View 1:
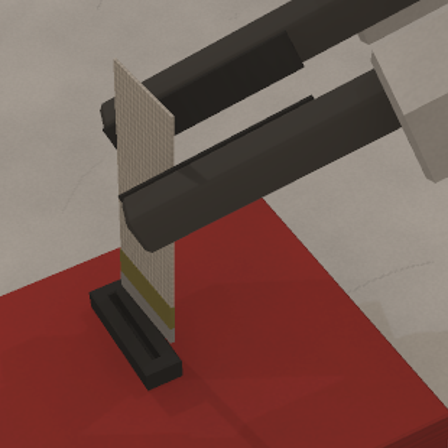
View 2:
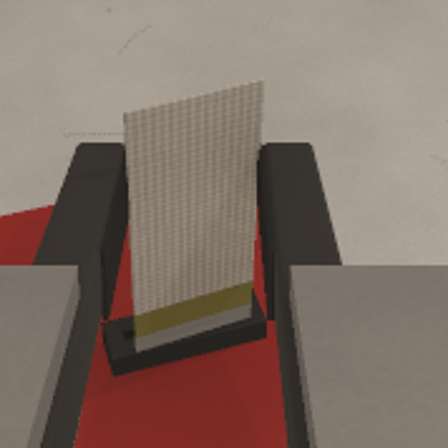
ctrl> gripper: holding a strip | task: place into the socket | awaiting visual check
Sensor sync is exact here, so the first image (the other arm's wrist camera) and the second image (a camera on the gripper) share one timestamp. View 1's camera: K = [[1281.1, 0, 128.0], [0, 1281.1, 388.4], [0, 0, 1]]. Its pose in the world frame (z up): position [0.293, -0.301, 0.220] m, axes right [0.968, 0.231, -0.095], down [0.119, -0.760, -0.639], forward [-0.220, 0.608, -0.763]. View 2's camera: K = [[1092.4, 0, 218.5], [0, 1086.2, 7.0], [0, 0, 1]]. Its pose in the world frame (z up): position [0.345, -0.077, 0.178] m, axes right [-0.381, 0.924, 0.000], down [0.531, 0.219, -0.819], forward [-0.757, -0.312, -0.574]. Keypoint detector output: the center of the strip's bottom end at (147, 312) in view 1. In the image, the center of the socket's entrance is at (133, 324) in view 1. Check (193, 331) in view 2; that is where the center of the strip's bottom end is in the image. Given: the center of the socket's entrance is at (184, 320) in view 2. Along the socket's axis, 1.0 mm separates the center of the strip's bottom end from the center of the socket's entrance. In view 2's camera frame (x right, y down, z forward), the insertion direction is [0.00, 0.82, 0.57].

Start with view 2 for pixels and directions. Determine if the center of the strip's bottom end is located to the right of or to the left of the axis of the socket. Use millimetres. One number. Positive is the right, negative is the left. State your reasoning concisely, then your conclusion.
Lower end at (193, 331), socket at (184, 320)
Gap along the axis ≈ 1.0 mm
Pushed straight in, it lands at (193, 335)
Its miss has a component of 9.1 px to the right
Scale that way ≈ 5.86 px/mm
Offset = 9.1 / 5.86 = 1.6 mm
Answer: 1.6
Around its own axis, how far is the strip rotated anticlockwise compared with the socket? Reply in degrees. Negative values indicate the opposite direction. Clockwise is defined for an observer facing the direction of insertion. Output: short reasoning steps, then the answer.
Across its lower end, its midline runs from (135, 349) to (249, 314)
Matched to the socket, that would run from (134, 346) to (250, 317)
So it's rolled about 4° anticlockwise
Answer: 4
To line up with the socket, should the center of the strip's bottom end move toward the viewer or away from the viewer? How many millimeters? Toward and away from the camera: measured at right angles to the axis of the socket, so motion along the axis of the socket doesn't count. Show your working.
View 2: lower end at (193, 331), socket at (184, 320)
View 1: lower end at (147, 312), socket at (133, 324)
Let g be the gap along the axis, d the offset away from view 2's camera, and s the offset to the right in view 2
s ≈ 1.6 mm
In view 2 it looks -1.9 mm out along the axis: 0.63 g + 0.78 d = -1.9
In view 1 it looks 3.1 mm across the axis (right is positive): -0.99 d - 0.1 s = 3.1
Solving: g = 1.1 mm, d = -3.3 mm
Answer: 3.3 mm away
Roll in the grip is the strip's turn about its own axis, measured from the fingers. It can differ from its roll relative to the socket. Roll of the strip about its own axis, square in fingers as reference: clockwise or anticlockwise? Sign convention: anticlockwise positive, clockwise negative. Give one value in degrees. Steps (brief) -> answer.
Across its lower end, its midline runs from (135, 349) to (249, 314)
Square in the fingers, that would run from (133, 331) to (253, 332)
So it's rolled about 21° anticlockwise
Answer: 21
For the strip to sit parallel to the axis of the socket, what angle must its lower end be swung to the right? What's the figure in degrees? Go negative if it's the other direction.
1
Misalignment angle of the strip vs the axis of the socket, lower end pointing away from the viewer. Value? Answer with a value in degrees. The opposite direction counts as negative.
4
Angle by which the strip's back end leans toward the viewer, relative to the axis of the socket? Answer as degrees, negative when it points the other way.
4
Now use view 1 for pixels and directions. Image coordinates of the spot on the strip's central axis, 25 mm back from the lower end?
(145, 220)
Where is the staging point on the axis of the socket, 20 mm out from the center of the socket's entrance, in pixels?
(124, 254)
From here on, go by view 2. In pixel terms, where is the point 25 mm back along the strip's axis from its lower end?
(194, 237)
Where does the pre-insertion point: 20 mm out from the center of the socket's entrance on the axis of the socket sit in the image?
(181, 239)
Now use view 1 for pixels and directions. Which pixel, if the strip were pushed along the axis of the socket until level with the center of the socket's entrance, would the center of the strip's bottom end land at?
(147, 315)
